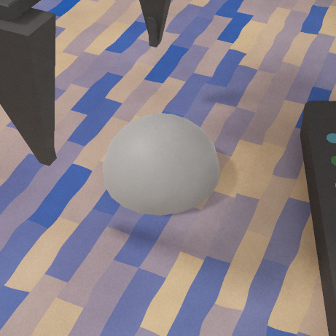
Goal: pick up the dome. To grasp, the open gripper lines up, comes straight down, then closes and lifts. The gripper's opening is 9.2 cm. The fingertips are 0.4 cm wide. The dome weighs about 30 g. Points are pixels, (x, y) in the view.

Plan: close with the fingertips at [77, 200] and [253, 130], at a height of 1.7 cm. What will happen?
It slips out of the fingers as they lift.
